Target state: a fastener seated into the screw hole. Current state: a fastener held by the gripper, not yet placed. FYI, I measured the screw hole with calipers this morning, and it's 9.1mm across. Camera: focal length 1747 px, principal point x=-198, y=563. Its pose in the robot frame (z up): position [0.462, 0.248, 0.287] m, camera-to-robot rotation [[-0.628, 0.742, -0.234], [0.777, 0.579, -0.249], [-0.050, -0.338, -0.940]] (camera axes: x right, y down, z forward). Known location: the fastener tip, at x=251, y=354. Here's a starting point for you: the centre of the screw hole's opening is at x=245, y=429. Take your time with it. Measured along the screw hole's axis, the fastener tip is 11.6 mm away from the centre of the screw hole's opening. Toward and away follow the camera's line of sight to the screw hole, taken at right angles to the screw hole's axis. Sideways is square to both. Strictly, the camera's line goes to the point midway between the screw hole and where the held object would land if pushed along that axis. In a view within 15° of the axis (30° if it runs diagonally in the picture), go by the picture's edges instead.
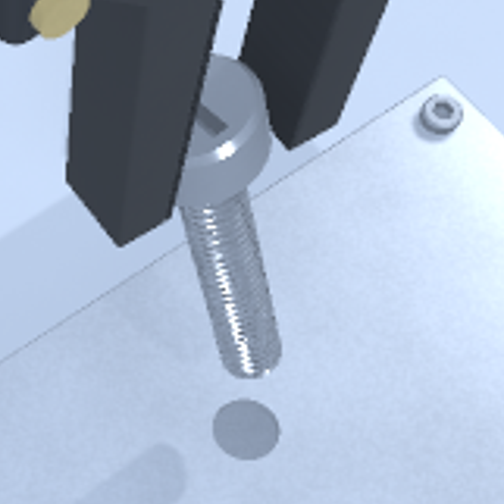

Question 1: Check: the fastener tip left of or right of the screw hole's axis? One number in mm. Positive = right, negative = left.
-3.2
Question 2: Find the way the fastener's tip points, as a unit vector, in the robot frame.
[-0.10, 0.30, -0.95]
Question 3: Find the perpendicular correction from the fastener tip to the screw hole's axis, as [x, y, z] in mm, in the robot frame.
[3.7, 4.2, 0.0]
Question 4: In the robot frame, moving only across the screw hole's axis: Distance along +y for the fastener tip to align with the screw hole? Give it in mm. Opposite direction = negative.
4.2
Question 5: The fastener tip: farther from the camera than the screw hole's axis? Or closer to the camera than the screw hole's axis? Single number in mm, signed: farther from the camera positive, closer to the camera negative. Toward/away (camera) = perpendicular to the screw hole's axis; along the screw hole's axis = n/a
4.5
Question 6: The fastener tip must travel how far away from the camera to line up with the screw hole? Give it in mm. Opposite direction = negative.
-4.5
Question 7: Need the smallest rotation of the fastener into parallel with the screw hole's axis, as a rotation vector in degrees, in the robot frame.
[-17, -6, 0]
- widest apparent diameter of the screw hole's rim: 68 px
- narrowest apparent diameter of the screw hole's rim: 60 px
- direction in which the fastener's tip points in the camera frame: [0.34, 0.42, 0.84]
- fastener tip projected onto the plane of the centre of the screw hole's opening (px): x=235, y=393
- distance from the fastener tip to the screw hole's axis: 5.6 mm
